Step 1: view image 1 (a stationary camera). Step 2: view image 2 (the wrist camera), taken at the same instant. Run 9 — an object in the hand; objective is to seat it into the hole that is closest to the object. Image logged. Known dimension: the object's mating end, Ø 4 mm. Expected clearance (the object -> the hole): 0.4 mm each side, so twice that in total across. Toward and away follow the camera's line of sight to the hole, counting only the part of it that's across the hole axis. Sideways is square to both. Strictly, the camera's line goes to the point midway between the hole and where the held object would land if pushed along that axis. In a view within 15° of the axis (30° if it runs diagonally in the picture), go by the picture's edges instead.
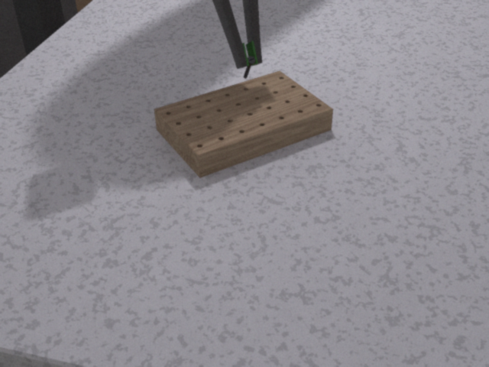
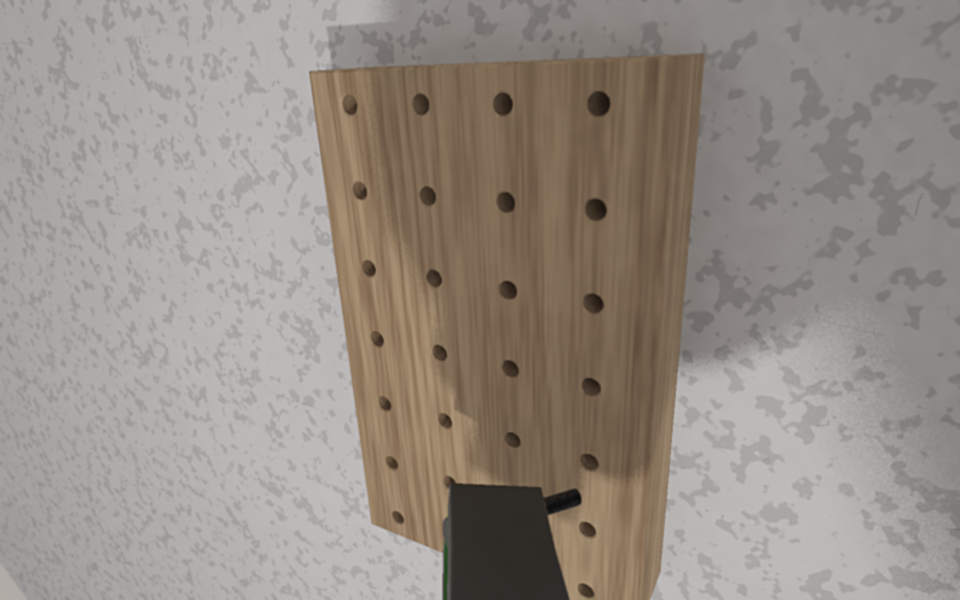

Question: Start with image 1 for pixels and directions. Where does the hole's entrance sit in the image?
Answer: (245, 89)
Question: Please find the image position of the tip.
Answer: (245, 76)
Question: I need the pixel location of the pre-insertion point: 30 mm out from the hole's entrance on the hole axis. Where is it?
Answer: (245, 60)
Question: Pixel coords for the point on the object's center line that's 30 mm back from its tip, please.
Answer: (251, 60)
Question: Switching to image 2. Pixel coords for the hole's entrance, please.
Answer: (588, 462)
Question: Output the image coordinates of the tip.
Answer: (577, 496)
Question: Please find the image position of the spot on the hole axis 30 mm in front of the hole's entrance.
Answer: (536, 544)
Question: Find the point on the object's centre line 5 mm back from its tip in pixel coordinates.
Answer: (558, 502)
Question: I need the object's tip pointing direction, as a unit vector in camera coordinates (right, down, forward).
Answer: [0.89, -0.11, 0.45]
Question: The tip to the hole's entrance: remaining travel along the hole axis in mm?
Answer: 12.1 mm
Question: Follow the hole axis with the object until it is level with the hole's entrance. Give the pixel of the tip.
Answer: (595, 466)
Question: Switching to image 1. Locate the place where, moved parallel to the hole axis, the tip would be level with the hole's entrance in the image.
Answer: (245, 88)
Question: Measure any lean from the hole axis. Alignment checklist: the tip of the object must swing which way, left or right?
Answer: right
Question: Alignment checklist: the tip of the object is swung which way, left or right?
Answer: left
